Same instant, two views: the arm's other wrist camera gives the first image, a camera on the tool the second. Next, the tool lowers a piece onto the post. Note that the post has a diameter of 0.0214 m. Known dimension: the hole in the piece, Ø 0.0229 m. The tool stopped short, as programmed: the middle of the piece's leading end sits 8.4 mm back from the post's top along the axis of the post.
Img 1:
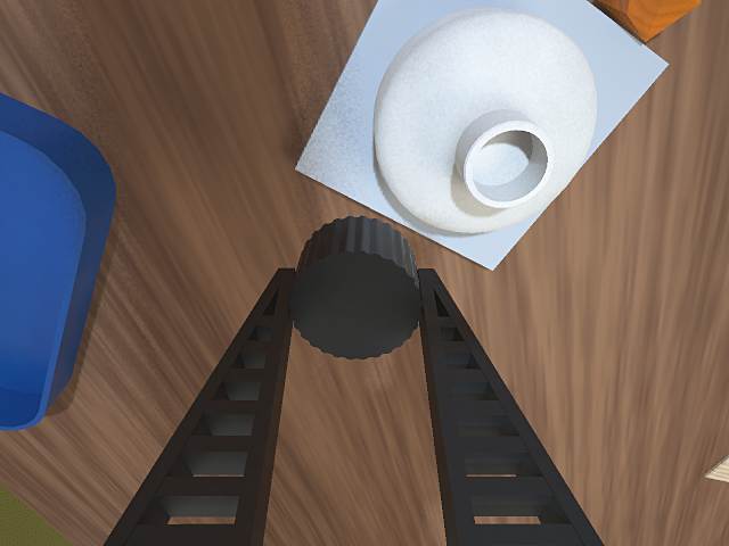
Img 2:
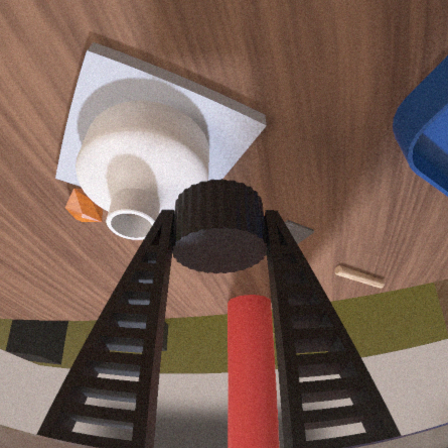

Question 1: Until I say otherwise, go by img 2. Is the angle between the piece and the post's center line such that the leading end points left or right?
Left

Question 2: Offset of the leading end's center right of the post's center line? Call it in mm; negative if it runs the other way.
30.7

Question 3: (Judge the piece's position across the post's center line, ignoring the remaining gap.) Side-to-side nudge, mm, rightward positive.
-30.7 mm

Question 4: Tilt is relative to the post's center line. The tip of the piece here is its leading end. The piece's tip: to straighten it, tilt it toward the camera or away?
Away, by 1.6°.

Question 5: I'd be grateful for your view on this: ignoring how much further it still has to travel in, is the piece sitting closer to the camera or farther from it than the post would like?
closer
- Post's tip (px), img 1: (509, 167)
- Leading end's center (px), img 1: (357, 269)
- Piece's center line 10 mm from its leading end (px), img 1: (356, 291)
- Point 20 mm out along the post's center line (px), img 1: (538, 202)
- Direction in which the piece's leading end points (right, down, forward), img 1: [0.02, -0.52, 0.86]
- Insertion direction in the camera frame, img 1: [-0.01, -0.55, 0.84]
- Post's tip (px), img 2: (131, 226)
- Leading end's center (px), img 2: (218, 207)
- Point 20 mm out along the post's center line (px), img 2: (123, 270)
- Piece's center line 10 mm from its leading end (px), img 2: (219, 233)
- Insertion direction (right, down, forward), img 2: [0.00, -0.80, 0.60]
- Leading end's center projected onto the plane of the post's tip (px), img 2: (218, 188)
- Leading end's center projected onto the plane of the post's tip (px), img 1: (357, 251)

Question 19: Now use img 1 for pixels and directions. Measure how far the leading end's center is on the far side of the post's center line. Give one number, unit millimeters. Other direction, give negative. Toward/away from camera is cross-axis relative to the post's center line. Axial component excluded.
9.2

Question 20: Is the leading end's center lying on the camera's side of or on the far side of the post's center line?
Far side
